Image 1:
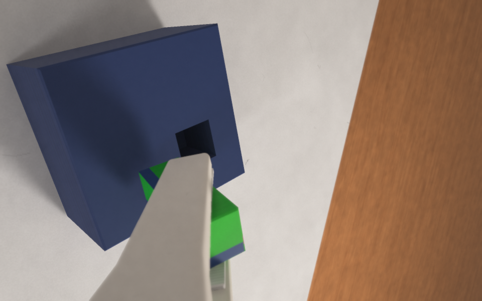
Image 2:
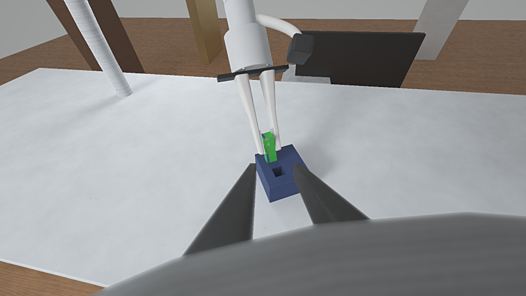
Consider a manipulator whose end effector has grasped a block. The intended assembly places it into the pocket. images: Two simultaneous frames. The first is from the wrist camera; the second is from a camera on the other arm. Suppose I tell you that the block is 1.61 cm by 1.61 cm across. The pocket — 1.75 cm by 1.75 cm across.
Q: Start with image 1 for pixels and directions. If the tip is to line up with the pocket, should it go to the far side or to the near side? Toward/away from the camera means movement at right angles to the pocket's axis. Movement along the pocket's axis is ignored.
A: Far side
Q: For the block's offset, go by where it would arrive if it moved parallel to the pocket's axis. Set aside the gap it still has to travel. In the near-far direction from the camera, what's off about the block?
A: It's too near the camera.
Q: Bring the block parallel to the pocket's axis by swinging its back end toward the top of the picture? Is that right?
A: Yes
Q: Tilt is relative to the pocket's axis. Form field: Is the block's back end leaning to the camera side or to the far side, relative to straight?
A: The back end leans 7° to the camera side.
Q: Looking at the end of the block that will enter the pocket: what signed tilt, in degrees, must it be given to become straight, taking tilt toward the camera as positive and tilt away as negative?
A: 7°
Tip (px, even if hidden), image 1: [163, 182]
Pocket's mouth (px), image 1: [196, 145]
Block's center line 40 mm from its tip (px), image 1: [208, 230]
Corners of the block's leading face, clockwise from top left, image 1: [139, 171], [176, 158], [184, 191], [149, 205]
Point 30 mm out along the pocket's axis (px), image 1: [242, 159]
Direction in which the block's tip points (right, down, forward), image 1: [-0.51, -0.30, 0.81]
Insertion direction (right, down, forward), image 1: [-0.66, -0.19, 0.73]
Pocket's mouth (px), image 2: [278, 171]
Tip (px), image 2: [270, 159]
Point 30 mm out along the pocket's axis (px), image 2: [279, 159]
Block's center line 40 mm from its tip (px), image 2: [267, 138]
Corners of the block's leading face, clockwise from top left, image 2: [264, 158], [273, 155], [276, 160], [267, 163]
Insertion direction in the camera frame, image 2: [0.04, 0.70, 0.71]
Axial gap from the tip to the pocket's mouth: 7.2 mm
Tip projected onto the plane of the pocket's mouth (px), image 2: [270, 162]
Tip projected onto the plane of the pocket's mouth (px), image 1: [153, 177]
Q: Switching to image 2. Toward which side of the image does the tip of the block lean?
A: Right
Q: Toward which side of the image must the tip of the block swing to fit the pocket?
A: Left
